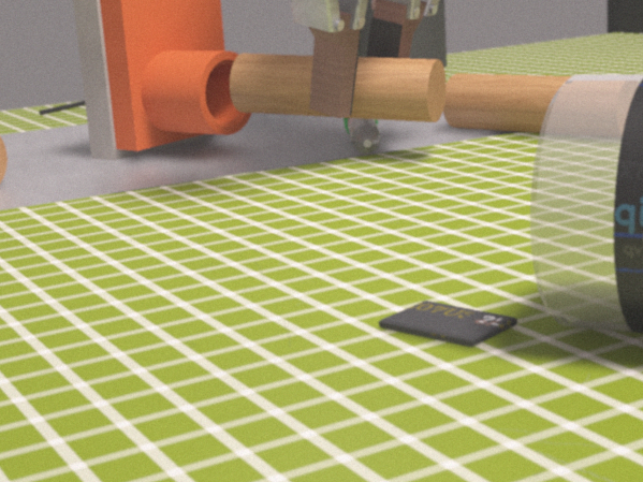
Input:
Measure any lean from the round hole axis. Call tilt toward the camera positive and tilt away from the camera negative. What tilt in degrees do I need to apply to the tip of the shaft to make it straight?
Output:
-15°
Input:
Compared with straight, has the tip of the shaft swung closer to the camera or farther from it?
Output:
closer
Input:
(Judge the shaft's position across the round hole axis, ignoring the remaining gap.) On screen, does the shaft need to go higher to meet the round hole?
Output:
No
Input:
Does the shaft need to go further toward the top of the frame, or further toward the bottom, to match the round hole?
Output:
Further toward the bottom
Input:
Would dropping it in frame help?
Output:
Yes
